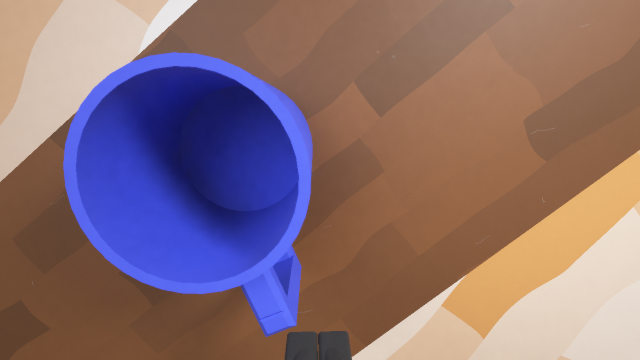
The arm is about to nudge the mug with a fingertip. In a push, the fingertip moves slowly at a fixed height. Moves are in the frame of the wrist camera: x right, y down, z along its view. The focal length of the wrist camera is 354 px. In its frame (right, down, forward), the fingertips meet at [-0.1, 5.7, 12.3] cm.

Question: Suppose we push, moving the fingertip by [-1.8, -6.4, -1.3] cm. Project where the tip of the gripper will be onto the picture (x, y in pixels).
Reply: [259, 156]

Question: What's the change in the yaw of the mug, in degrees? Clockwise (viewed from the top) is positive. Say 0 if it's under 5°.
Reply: -35

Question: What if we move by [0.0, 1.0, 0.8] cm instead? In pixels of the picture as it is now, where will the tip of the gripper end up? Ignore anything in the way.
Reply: [318, 359]
